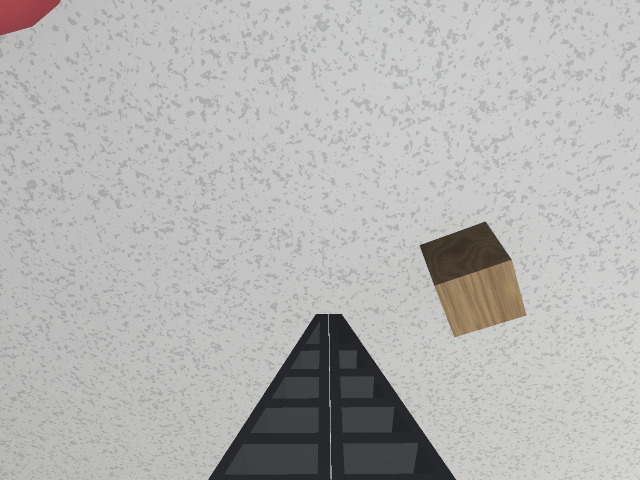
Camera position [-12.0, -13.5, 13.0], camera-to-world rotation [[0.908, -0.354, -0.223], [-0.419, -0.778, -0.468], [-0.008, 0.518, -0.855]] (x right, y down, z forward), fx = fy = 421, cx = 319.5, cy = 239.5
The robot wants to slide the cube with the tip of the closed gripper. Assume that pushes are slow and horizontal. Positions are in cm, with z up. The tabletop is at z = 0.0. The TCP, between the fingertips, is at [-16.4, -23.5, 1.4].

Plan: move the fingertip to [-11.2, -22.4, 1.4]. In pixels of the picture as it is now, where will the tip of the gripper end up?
[459, 258]

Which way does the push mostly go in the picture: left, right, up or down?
right

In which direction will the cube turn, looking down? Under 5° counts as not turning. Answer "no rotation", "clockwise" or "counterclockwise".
clockwise

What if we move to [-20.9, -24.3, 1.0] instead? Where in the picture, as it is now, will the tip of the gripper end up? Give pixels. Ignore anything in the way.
[236, 368]

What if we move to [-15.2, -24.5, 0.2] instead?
[364, 315]
